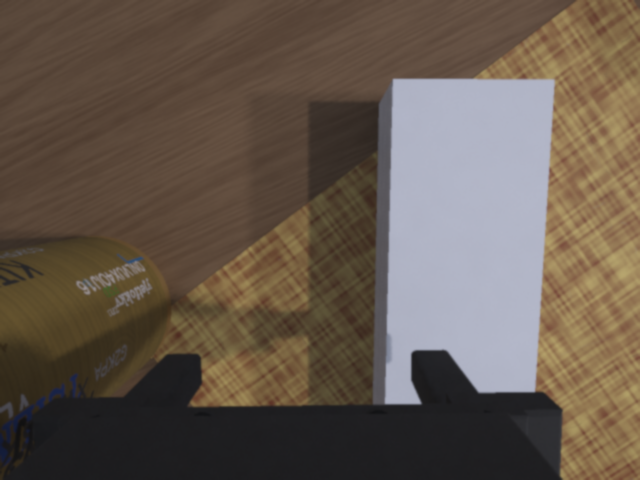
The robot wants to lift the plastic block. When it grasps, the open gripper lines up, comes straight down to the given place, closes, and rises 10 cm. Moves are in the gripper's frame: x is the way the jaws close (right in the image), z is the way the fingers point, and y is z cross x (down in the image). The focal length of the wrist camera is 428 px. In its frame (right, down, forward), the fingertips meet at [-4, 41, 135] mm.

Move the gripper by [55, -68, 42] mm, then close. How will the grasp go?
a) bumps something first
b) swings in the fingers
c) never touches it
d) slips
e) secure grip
e

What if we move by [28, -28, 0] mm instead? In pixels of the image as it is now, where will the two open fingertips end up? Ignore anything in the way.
[285, 280] and [501, 276]

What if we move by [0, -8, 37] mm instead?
[228, 314] and [392, 311]

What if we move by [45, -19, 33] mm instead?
[340, 287] and [512, 284]
